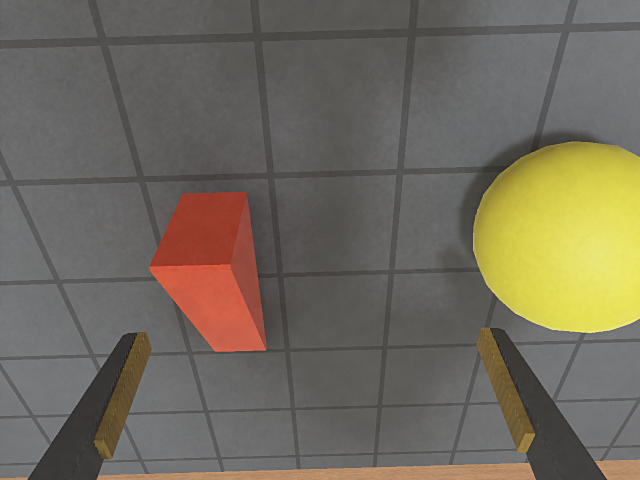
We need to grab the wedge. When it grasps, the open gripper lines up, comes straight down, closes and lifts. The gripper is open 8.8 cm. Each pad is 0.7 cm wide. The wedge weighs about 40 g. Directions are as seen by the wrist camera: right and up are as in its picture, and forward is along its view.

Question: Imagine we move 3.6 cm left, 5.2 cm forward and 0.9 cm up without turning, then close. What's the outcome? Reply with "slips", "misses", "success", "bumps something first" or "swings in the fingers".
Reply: success

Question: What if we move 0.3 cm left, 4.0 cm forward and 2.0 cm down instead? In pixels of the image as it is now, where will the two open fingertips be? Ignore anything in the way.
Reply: [182, 372] and [431, 368]

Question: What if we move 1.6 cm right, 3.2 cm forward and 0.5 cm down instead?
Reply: [233, 333] and [493, 330]

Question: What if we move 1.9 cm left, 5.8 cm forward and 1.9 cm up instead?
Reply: [155, 259] and [378, 257]
